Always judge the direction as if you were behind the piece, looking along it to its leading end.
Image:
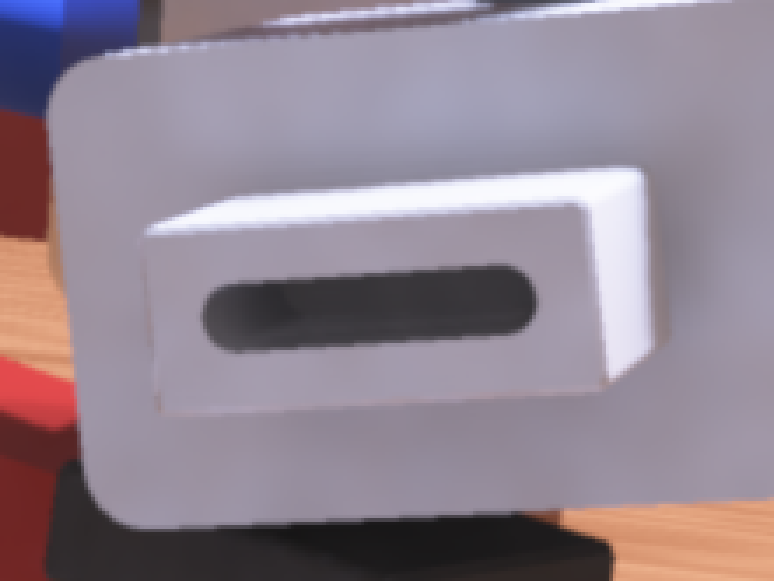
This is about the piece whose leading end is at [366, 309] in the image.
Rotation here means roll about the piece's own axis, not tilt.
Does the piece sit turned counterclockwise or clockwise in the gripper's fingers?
clockwise
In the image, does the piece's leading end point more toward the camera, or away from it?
toward
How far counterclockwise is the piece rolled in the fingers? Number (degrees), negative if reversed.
-15.0
